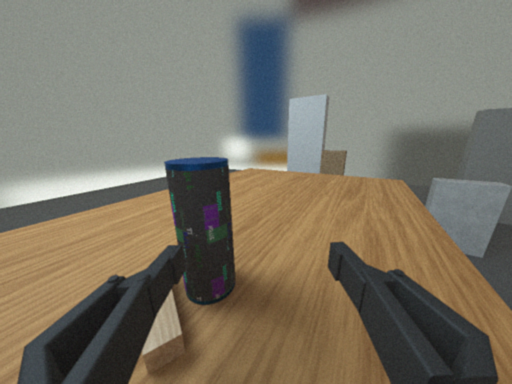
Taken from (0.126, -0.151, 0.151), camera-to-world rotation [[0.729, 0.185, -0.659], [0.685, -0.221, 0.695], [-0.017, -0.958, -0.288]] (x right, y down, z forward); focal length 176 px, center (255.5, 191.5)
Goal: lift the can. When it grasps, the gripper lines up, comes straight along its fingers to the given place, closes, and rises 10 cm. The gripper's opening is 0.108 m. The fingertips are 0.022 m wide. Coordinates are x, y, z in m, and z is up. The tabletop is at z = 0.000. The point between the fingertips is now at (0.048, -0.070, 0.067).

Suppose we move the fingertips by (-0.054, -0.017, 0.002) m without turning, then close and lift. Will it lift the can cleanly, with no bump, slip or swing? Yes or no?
No

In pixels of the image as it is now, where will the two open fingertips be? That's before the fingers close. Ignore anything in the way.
(136, 238) and (259, 236)

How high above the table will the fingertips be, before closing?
0.069 m

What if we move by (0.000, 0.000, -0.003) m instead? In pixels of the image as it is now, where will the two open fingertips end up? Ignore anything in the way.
(184, 260) and (328, 257)

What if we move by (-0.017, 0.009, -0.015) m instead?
(187, 259) and (311, 256)
